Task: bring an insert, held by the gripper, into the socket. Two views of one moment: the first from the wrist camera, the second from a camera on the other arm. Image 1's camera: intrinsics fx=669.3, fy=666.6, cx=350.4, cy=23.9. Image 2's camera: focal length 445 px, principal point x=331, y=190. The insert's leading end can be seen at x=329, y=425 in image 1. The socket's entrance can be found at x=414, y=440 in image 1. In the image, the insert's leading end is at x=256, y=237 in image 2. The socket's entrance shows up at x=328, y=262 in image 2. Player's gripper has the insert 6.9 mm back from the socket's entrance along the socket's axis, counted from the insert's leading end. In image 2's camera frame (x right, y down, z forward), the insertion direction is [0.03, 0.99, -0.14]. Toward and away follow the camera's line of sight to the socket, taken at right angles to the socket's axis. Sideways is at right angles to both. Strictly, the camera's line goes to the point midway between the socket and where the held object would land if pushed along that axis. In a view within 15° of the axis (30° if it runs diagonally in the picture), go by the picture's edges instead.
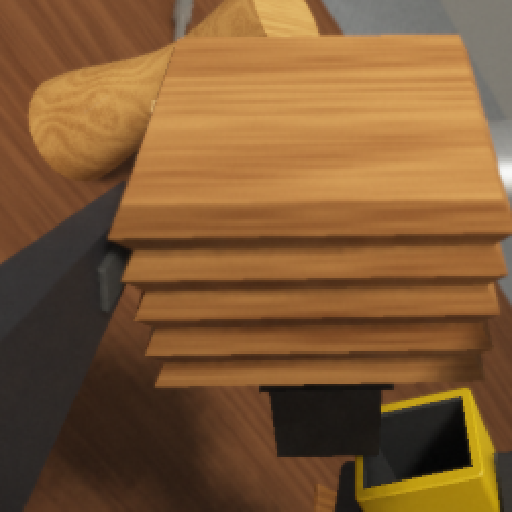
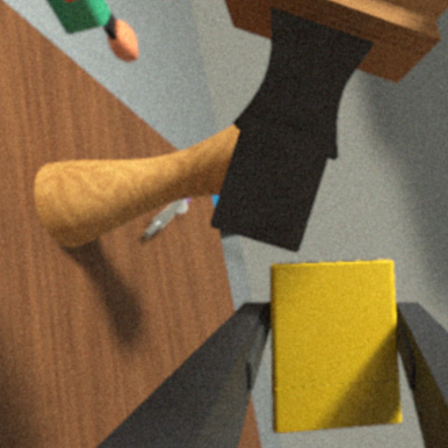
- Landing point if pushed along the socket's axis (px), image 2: x=256, y=264
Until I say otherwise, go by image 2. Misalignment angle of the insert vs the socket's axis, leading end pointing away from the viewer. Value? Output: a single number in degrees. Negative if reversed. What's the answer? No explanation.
8.2
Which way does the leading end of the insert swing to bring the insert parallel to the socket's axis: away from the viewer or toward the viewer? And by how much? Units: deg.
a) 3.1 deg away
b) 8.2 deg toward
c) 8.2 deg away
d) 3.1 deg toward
b
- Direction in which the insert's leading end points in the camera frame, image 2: [-0.30, 0.95, -0.03]
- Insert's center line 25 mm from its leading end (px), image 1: x=326, y=366
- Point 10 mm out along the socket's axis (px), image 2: x=327, y=222
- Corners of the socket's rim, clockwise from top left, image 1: x=365, y=419, x=459, y=398, x=469, y=464, x=366, y=485
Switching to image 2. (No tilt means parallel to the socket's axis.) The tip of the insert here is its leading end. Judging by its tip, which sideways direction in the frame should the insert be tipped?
Right
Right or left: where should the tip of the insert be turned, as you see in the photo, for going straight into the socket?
right
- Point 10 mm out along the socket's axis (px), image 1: x=401, y=413
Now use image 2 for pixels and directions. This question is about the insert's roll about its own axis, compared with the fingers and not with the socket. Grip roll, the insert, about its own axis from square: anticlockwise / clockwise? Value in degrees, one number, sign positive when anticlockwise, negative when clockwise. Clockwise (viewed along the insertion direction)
0.0
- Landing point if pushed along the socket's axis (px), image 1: x=339, y=442
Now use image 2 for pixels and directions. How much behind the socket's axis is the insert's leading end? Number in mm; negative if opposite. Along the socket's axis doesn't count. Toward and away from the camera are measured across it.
2.7
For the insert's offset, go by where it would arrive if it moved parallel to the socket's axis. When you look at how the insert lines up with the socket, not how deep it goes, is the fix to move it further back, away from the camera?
No
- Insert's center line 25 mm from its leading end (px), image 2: x=285, y=145
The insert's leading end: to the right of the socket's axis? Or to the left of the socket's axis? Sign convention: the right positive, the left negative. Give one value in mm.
-18.3
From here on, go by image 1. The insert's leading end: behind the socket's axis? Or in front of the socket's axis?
Behind
